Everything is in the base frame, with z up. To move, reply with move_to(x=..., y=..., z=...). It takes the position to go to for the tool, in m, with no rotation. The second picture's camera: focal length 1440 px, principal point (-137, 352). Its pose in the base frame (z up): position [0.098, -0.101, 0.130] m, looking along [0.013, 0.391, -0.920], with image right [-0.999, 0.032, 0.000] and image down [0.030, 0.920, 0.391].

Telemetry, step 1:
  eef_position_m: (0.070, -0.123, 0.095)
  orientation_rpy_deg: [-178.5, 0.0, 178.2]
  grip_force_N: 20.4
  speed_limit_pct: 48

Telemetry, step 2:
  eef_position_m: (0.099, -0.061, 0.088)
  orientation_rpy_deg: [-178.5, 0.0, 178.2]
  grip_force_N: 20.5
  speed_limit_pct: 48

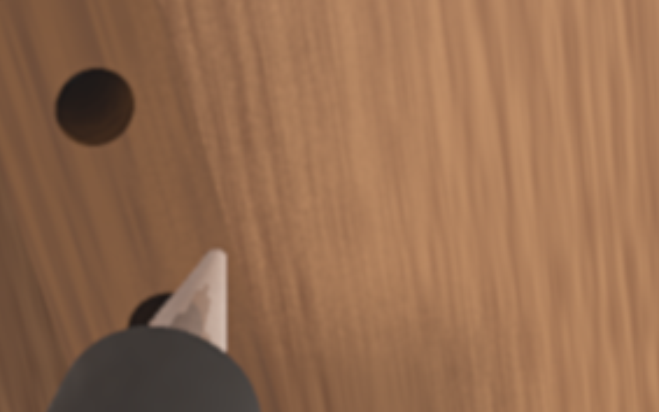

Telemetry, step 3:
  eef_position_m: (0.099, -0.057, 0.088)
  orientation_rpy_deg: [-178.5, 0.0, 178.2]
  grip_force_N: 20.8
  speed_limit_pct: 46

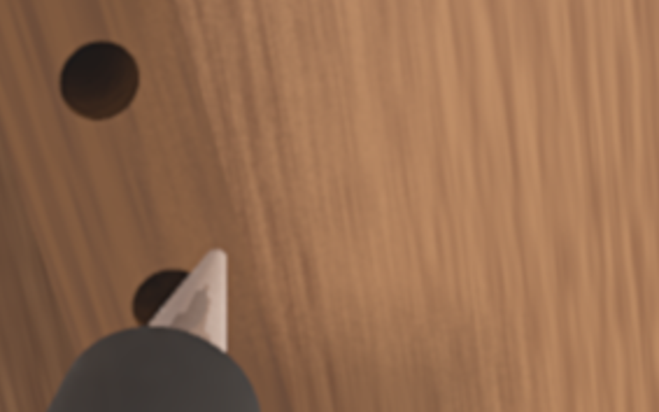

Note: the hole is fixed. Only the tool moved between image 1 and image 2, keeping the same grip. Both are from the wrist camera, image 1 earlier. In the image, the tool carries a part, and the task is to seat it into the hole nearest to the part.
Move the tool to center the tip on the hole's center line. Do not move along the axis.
move_to(x=0.102, y=-0.062, z=0.088)
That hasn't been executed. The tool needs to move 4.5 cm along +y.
move_to(x=0.099, y=-0.012, z=0.088)
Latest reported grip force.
20.8 N
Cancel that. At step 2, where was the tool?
(0.099, -0.061, 0.088)
